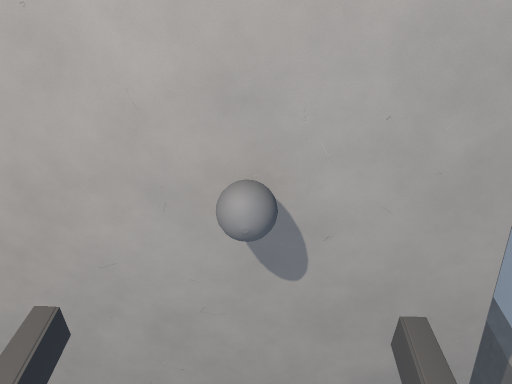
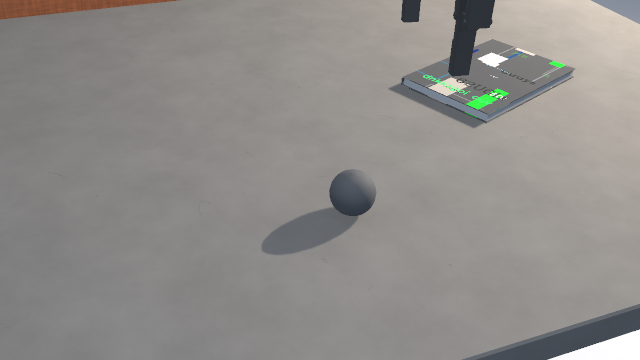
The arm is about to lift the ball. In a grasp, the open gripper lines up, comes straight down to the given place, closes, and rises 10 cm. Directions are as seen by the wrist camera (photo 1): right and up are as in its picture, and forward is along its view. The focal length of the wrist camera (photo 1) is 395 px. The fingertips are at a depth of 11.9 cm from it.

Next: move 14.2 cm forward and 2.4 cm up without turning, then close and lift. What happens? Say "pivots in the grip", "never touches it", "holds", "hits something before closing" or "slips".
holds

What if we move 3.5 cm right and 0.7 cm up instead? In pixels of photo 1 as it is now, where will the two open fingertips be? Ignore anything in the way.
(180, 298) and (511, 307)

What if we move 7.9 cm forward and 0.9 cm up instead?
(141, 252) and (338, 257)

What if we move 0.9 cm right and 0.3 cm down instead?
(96, 332) and (425, 342)

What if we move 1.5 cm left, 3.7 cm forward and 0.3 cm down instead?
(72, 298) and (322, 305)

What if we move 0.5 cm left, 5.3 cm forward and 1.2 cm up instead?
(113, 252) and (340, 258)

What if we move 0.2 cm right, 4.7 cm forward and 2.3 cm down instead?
(124, 338) and (360, 345)
